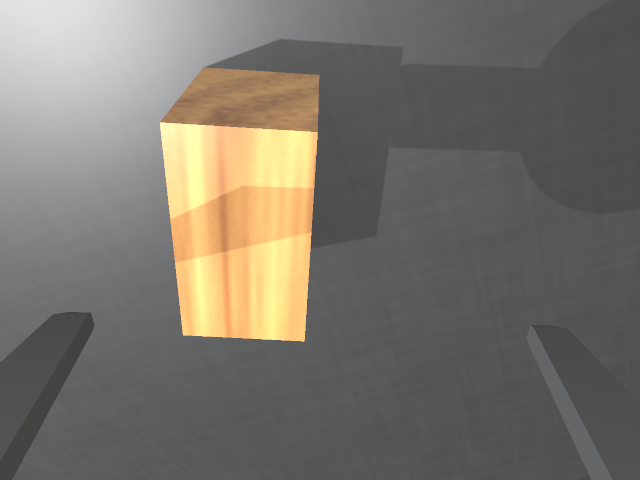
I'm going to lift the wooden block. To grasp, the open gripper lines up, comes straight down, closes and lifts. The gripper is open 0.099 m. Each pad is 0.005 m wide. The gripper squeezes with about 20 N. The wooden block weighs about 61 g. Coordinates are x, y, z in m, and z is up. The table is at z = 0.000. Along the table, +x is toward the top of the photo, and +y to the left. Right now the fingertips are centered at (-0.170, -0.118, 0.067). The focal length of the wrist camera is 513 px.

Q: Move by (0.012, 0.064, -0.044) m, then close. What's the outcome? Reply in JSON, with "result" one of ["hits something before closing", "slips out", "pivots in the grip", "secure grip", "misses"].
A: {"result": "hits something before closing"}

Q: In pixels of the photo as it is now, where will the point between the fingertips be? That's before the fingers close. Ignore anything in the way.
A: (90, 189)

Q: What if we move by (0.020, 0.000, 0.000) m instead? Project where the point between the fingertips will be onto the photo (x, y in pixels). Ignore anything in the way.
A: (310, 253)

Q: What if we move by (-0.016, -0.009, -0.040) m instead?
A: (345, 276)
